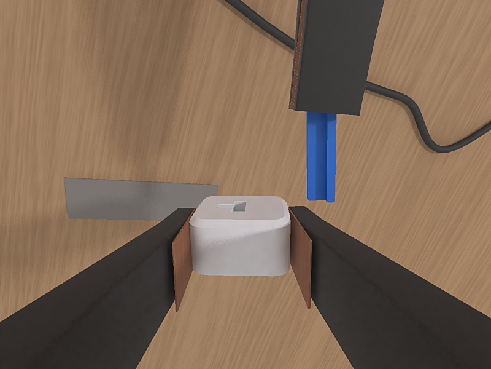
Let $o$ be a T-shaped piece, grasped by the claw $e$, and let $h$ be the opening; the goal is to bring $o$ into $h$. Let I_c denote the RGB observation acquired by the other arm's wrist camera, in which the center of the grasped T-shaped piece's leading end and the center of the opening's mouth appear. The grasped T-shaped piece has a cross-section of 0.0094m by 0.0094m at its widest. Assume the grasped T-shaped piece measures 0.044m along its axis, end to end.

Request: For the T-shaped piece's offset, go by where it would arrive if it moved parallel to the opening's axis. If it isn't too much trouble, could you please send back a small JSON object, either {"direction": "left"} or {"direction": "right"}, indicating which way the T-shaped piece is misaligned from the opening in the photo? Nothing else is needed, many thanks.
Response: {"direction": "right"}
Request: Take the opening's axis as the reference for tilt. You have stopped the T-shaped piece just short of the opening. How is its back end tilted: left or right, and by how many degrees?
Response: Left, 2°
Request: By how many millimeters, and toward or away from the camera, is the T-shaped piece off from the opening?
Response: 4.3 mm away from the camera.
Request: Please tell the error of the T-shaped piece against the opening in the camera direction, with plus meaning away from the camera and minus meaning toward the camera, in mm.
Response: +4.3 mm
